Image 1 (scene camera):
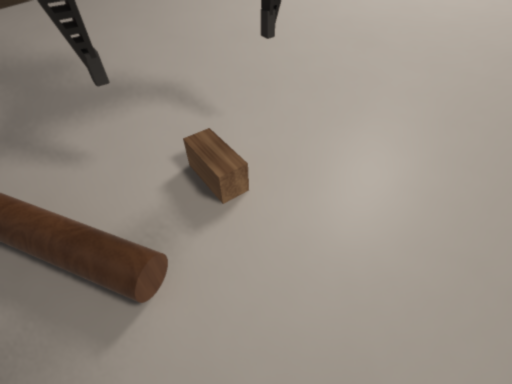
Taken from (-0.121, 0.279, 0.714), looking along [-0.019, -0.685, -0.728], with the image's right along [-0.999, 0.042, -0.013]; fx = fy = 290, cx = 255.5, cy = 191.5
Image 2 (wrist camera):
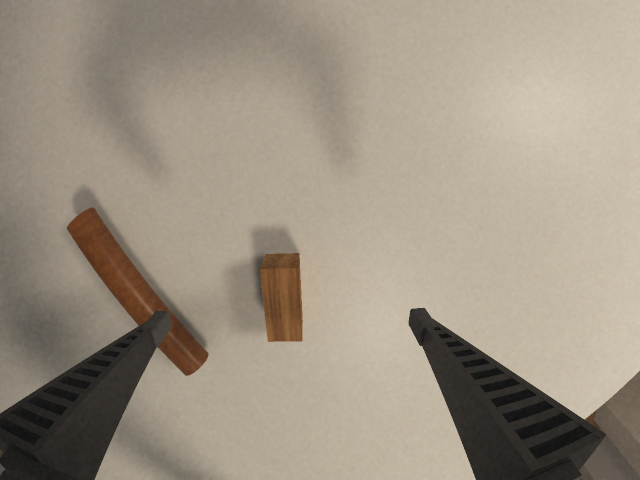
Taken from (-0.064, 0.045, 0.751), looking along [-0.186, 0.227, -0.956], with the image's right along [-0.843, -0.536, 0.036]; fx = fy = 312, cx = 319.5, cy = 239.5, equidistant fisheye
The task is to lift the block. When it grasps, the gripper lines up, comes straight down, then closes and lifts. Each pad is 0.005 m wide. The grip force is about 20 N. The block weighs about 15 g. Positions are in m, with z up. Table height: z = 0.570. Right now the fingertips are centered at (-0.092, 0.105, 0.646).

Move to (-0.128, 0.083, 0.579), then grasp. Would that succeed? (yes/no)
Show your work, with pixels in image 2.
Open fingertips: (281, 263) and (440, 258)
Their height above the table: 0.009 m
Way in: a finger hits the block at (267, 268).
Answer: no

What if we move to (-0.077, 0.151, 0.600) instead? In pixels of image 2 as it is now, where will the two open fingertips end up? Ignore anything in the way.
(155, 320) and (316, 323)

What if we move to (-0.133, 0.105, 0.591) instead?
(269, 305) and (433, 299)
